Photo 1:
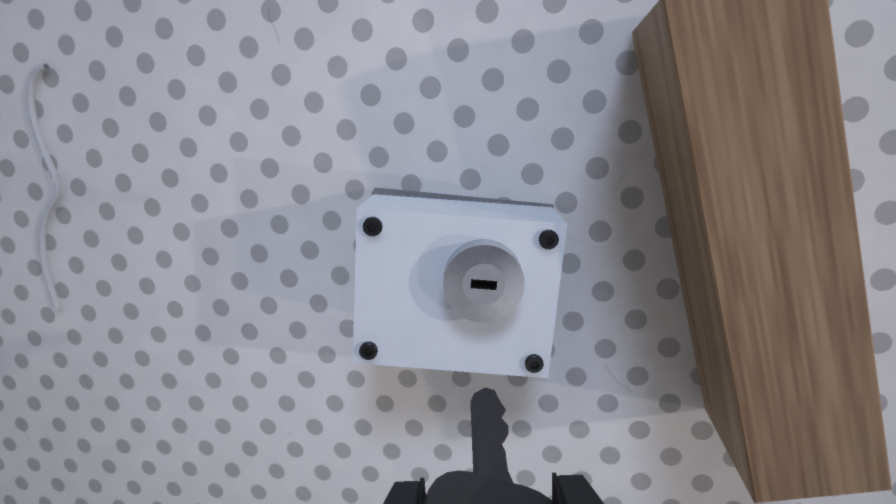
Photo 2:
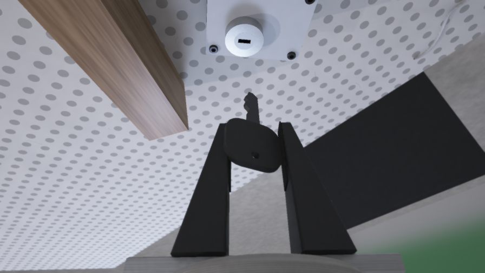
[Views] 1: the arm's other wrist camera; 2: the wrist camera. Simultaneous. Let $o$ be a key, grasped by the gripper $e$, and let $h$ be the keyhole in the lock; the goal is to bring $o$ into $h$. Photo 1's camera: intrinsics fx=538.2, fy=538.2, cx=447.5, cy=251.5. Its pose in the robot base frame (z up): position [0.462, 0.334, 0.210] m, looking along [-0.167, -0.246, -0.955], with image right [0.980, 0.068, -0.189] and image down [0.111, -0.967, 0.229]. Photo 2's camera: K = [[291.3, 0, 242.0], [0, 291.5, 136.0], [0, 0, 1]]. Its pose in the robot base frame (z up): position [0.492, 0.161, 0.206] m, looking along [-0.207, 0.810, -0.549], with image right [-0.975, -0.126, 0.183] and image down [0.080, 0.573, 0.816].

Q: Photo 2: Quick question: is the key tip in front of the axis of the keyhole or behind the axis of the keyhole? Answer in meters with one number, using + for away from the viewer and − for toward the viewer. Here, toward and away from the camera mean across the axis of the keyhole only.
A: -0.007
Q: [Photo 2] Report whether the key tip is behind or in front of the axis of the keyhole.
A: In front
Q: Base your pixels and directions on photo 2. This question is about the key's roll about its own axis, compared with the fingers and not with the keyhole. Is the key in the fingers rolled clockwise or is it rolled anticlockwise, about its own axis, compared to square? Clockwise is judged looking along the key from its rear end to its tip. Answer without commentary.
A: Clockwise
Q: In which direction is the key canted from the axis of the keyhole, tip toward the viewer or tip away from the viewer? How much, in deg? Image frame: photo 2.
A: 12 deg away
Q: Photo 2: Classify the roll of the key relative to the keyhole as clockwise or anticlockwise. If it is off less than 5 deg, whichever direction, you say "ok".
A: Clockwise
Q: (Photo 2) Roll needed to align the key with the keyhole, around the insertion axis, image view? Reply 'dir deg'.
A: ccw 16
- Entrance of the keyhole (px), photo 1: [483, 284]
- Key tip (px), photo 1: [488, 392]
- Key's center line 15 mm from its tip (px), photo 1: [492, 443]
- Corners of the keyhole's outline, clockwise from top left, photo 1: [471, 279], [497, 281], [496, 290], [470, 288]
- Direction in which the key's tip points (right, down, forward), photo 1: [0.01, -0.44, 0.90]
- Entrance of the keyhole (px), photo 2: [244, 41]
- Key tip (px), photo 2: [249, 94]
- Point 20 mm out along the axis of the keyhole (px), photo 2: [245, 61]
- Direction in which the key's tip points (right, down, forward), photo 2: [-0.02, -0.68, 0.73]
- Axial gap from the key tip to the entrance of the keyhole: 0.055 m
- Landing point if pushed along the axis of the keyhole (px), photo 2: [246, 31]
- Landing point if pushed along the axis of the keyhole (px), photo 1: [481, 307]
